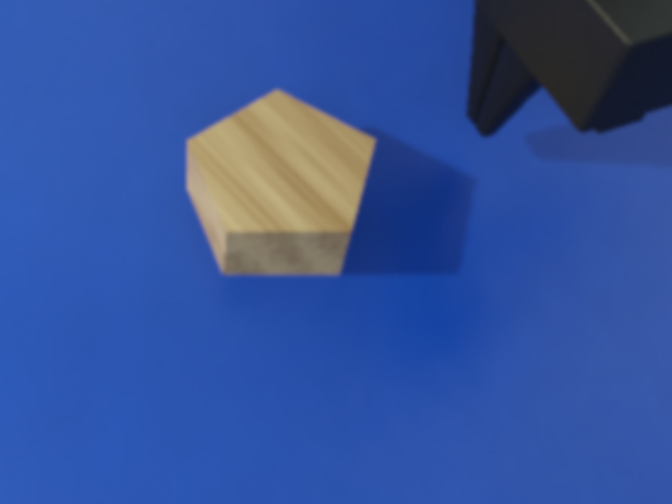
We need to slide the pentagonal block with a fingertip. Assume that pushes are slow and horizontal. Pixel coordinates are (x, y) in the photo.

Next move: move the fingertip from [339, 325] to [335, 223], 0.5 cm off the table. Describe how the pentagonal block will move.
It slides, and turns counterclockwise by about 30° (seen from above).
